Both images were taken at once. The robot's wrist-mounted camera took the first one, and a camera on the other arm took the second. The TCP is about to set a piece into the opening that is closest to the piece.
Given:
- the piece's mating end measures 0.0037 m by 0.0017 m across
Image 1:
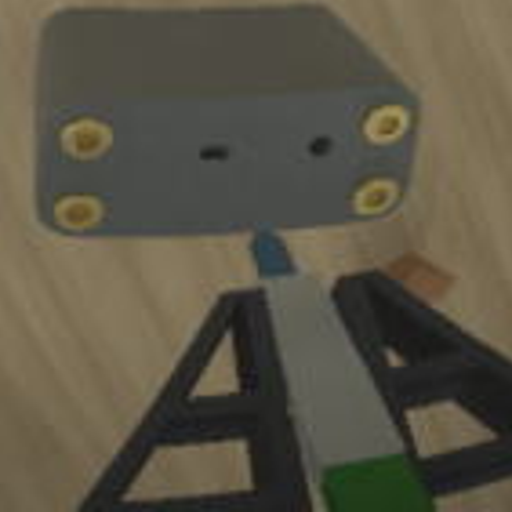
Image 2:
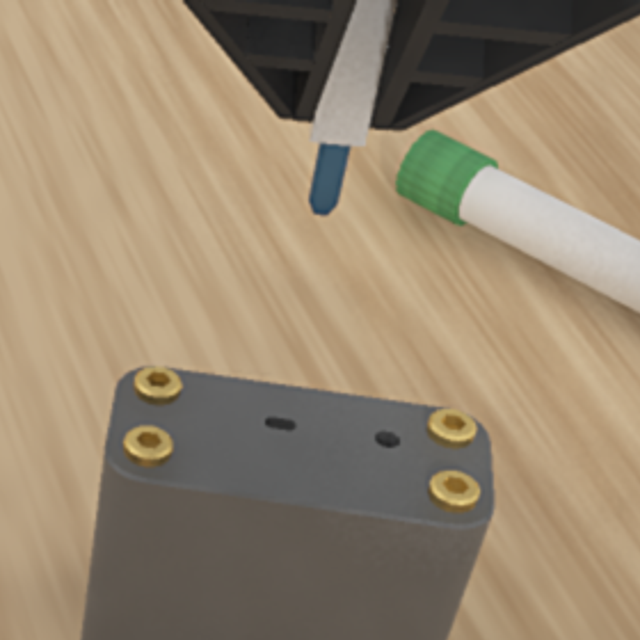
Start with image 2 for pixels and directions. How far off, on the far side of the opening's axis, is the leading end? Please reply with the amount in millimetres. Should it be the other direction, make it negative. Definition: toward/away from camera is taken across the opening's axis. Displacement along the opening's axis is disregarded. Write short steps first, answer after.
Image 2: leading end at (320, 213), opening at (280, 423)
Image 1: leading end at (263, 235), opening at (215, 153)
Let g be the gap along the axis, d the offset away from image 2's camera, and s the offset to the right in image 2
s ≈ -0.8 mm
In image 2 it looks 25.5 mm out along the axis: 0.76 g + 0.64 d = 25.5
In image 1 it looks 11.2 mm out along the axis: 0.49 g - 0.77 d + 0.41 s = 11.2
Solving: g = 30.1 mm, d = 4.2 mm
Answer: 4.2
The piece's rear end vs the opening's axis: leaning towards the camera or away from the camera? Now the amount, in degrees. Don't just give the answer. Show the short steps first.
Leading end at (320, 213)
20 mm back along its center line: (352, 63)
If it were straight, that would be at (354, 61)
The difference has a component of 2.5 px towards the camera
At about 4.47 px/mm, that's 2.5 / 4.47 = 0.6 mm
Its rear end leans asin(0.6 / 20) = 2° that way, so its leading end points away from the camera
Answer: towards, 2°
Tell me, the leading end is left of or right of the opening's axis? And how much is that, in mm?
left, 0.8 mm
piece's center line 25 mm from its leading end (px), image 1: (318, 370)
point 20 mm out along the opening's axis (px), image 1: (244, 223)
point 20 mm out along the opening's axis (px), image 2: (308, 300)
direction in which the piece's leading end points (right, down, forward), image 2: [-0.05, 0.68, 0.73]
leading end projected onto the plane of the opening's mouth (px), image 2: (279, 402)
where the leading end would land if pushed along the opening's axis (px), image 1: (215, 127)
